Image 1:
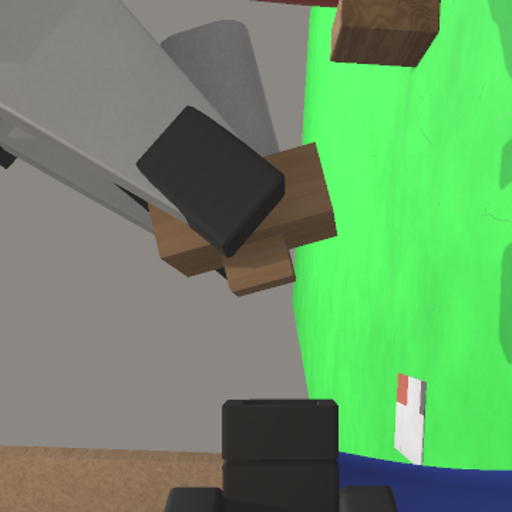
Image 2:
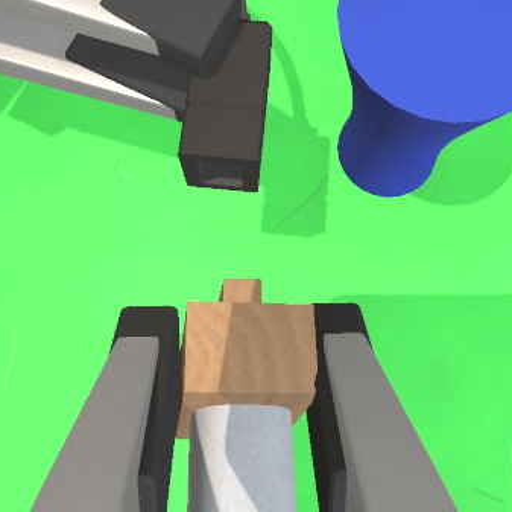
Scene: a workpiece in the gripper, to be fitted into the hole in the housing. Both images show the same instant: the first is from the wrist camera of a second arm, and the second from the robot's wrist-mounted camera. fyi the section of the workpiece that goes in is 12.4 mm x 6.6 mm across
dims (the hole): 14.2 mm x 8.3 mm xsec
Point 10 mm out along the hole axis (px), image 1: (279, 348)
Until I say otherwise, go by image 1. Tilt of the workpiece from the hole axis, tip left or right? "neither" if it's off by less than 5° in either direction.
Right
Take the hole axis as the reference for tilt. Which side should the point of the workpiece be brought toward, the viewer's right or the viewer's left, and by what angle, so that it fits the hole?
The viewer's left, 13°
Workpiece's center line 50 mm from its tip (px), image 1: (205, 51)
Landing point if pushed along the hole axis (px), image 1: (265, 399)
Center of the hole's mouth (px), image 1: (280, 402)
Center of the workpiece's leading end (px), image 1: (264, 286)
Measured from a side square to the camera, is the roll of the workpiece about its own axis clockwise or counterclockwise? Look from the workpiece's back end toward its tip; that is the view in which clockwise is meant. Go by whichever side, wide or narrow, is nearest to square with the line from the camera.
Clockwise
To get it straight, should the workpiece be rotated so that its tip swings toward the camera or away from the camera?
Away from the camera
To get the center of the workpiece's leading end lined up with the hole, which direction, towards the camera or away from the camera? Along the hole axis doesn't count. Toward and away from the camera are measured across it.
Towards
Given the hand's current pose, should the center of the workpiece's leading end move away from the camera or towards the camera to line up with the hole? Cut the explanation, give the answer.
Towards
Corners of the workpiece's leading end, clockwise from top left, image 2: (224, 277), (260, 278), (251, 303), (217, 303)
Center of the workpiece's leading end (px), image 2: (238, 291)
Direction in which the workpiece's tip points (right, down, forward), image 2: [-0.02, -0.84, 0.55]
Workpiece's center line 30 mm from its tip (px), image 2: (239, 478)
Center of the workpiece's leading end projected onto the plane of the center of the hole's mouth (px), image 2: (250, 172)
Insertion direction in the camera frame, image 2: [0.10, -0.94, 0.34]
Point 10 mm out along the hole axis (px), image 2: (214, 225)
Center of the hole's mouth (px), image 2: (220, 174)
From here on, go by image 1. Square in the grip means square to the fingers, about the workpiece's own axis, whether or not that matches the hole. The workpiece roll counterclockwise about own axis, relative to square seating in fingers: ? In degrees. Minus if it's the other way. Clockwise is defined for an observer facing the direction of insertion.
-7
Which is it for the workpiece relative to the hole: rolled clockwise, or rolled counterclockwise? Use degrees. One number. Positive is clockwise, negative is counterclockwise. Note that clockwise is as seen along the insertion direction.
7
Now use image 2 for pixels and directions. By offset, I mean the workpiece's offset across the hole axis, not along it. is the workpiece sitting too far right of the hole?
yes
